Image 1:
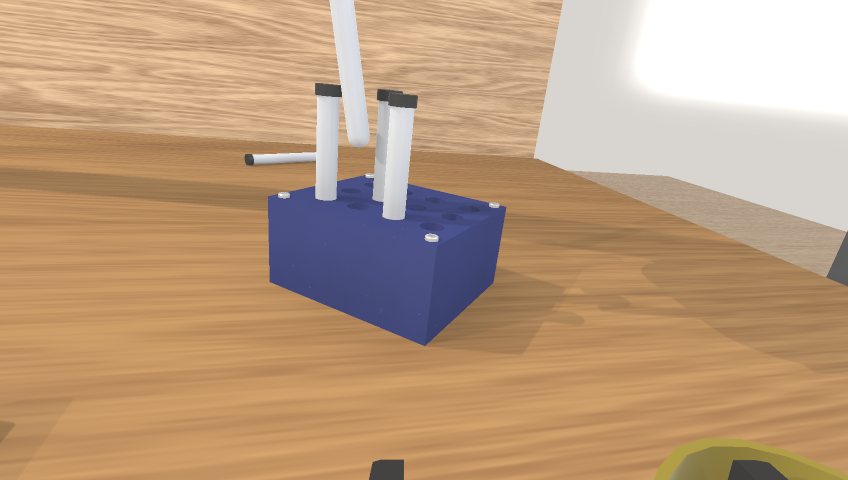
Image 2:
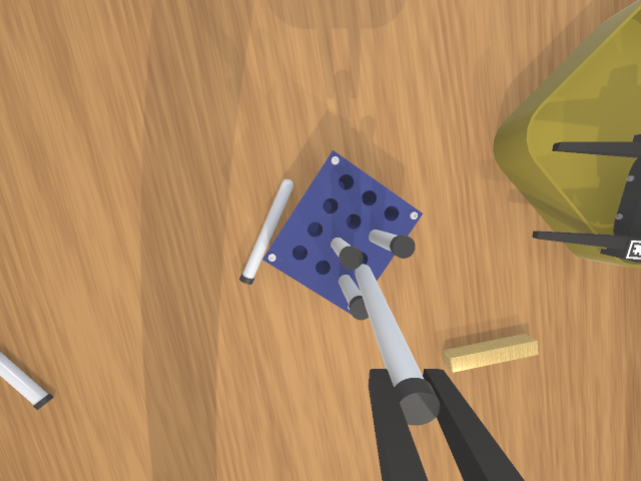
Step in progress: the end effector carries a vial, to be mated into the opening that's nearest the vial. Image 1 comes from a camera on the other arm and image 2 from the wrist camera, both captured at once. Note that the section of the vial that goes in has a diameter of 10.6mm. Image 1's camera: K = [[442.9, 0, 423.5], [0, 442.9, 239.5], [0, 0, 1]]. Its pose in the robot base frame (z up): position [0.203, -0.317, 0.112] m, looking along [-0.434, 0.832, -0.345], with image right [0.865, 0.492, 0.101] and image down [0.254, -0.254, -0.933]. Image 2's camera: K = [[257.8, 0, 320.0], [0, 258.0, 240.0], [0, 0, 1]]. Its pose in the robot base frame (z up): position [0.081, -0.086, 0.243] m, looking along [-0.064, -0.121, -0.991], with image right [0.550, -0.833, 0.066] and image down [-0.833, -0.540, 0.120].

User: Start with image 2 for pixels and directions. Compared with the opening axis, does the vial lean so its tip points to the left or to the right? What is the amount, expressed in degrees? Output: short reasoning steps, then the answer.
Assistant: Tip at (361, 269)
50 mm back along its center line: (378, 311)
If it were straight, that would be at (385, 293)
The difference has a component of 5.5 px to the left
At about 2.06 px/mm, that's 5.5 / 2.06 = 2.7 mm
Its back end leans asin(2.7 / 50) = 3° that way, so its tip points to the right
Final answer: 3° right
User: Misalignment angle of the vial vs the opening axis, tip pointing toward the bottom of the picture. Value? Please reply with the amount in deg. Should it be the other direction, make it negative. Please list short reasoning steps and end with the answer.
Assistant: Tip at (361, 269)
50 mm back along its center line: (378, 311)
If it were straight, that would be at (385, 293)
The difference has a component of 18.3 px toward the bottom of the picture
At about 2.02 px/mm, that's 18.3 / 2.02 = 9.1 mm
Its back end leans asin(9.1 / 50) = 10° that way, so its tip points toward the top of the picture
Final answer: -10
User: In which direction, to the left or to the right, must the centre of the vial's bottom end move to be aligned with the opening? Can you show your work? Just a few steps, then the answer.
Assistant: Tip at (361, 269), opening at (360, 259)
Gap along the axis ≈ 28.6 mm
Pushed straight in, it lands at (353, 260)
Its miss has a component of 7.2 px to the left
Scale that way ≈ 1.27 px/mm
Offset = 7.2 / 1.27 = 5.7 mm
Final answer: Right
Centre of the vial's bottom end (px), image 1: (360, 147)
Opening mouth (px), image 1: (358, 206)
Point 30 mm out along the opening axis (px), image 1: (361, 146)
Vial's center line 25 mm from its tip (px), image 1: (353, 93)
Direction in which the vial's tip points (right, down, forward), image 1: [0.08, 0.95, 0.31]
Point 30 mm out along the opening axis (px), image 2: (370, 268)
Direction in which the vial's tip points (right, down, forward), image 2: [-0.01, -0.30, 0.95]
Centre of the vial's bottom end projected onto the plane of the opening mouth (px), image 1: (357, 203)
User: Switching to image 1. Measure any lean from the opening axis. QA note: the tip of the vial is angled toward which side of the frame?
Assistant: Right
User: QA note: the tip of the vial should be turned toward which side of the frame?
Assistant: Left
